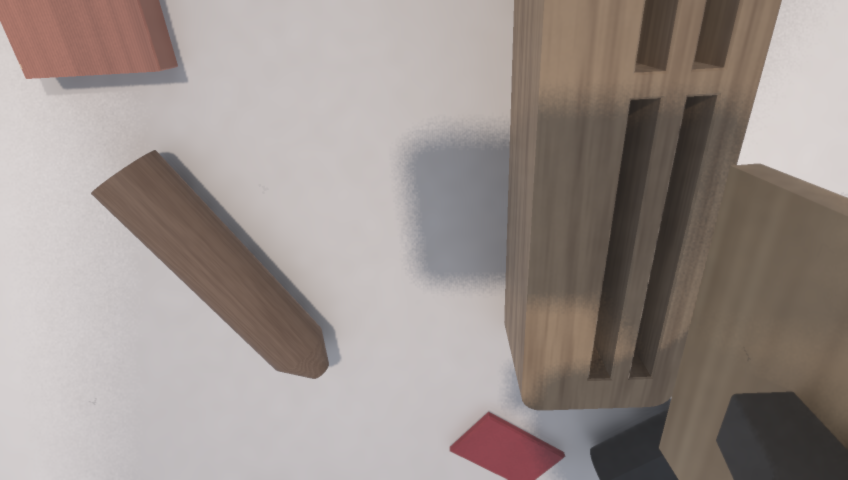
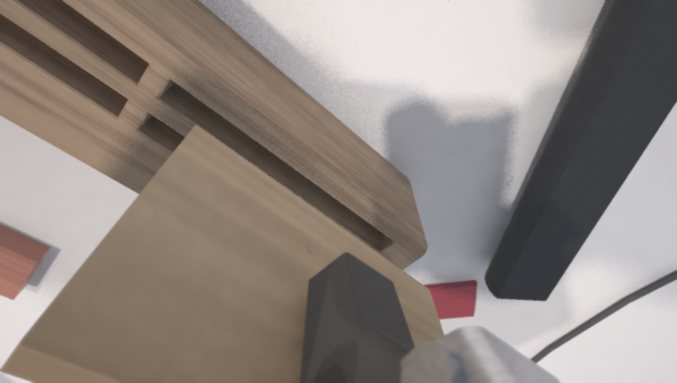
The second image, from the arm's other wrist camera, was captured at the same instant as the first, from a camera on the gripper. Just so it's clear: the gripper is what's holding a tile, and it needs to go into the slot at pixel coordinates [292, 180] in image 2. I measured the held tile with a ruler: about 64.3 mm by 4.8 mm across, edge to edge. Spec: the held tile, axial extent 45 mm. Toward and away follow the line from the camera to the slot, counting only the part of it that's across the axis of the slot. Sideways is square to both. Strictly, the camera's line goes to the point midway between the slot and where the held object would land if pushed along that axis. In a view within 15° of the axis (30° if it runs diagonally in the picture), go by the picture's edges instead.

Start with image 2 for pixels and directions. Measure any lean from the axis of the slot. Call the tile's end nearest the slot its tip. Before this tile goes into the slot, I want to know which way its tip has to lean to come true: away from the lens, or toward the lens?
Toward the lens
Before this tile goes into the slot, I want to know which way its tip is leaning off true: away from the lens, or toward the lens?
Away from the lens
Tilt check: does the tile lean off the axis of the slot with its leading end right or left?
left
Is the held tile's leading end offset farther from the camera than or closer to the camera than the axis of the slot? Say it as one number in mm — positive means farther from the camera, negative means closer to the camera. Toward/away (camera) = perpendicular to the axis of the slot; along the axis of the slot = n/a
2.6
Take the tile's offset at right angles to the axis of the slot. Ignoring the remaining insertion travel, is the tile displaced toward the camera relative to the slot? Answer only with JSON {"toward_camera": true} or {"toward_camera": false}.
{"toward_camera": false}
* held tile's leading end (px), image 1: [700, 328]
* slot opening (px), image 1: [666, 260]
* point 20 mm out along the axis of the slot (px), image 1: [722, 320]
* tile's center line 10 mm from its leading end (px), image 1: [736, 364]
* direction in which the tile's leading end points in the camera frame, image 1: [-0.07, -0.45, 0.89]
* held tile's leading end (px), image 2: [324, 226]
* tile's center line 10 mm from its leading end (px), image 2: [324, 258]
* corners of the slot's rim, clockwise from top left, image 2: [169, 79], [394, 242], [380, 252], [157, 98]
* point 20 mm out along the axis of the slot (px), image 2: [281, 239]
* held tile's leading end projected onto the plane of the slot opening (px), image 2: [325, 193]
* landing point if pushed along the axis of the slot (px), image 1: [670, 293]
